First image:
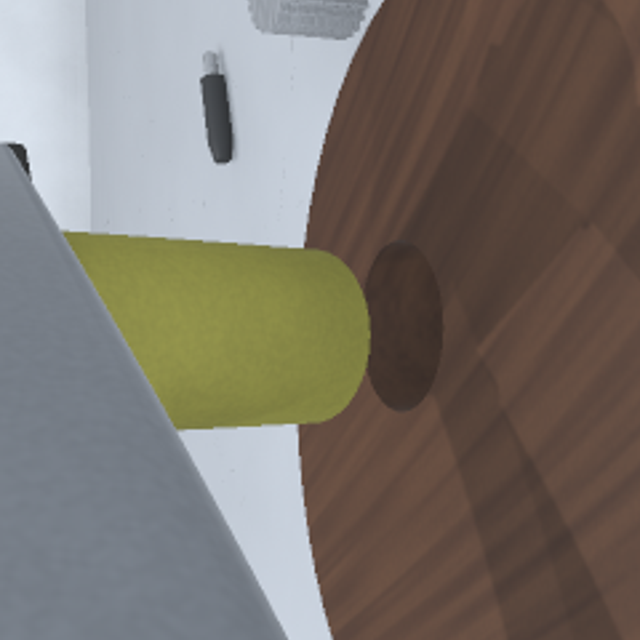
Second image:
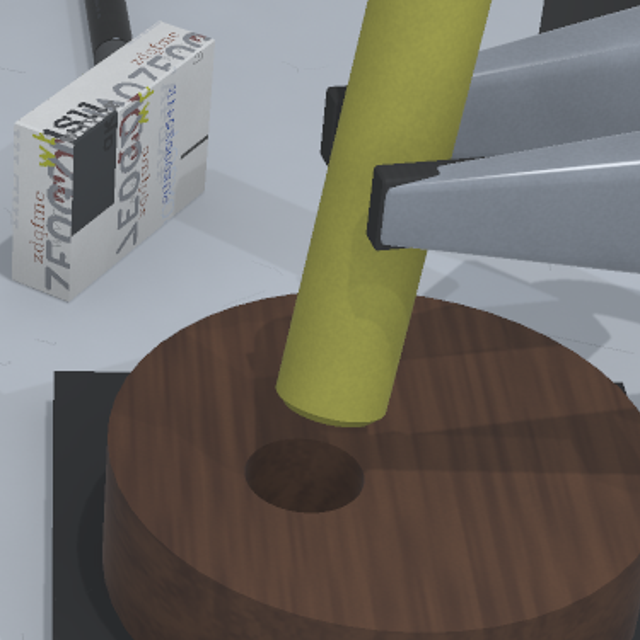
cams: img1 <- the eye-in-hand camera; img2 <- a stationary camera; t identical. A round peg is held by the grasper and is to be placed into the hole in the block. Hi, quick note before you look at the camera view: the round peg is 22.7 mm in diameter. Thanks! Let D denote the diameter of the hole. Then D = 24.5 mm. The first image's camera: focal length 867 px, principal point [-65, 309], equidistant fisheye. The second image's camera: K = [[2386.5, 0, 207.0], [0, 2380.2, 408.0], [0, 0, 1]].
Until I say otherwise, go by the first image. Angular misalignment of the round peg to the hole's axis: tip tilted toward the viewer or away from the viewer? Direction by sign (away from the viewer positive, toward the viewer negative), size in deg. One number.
+17

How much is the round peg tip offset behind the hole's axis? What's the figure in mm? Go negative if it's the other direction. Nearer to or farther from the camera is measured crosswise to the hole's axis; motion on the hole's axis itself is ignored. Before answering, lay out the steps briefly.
The first image: tip at [321, 336], hole at [398, 326]
The second image: tip at [328, 407], hole at [304, 475]
Let g be the gap along the axis, d the offset away from the first image's camera, and s the offset downward in the first image
s ≈ 1.3 mm
In the first image it looks 10.5 mm out along the axis: 0.87 g + 0.5 d = 10.5
In the second image it looks 13.9 mm out along the axis: 0.79 g - 0.54 d - 0.3 s = 13.9
Solving: g = 14.8 mm, d = -4.8 mm
So: -4.8

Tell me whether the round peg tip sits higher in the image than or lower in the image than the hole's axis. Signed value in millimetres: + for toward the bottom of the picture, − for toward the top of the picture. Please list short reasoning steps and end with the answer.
Tip at [321, 336], hole at [398, 326]
Gap along the axis ≈ 14.9 mm
Pushed straight in, it lands at [415, 334]
Its miss has a component of 9.0 px toward the bottom of the picture
Scale that way ≈ 7.16 px/mm
Offset = 9.0 / 7.16 = 1.3 mm
So: +1.3
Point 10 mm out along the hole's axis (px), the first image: [338, 326]
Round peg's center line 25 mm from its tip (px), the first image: [164, 334]
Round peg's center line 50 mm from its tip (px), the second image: [386, 172]
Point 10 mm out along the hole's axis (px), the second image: [308, 436]
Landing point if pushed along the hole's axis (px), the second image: [322, 466]

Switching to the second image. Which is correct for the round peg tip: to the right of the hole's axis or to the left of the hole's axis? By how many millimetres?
Right, 3.4 mm

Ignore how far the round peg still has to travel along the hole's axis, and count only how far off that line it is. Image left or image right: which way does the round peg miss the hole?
Image right

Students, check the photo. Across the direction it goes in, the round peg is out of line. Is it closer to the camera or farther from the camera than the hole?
Farther

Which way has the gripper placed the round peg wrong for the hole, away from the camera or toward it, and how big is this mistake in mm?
Away from the camera, 3.5 mm.
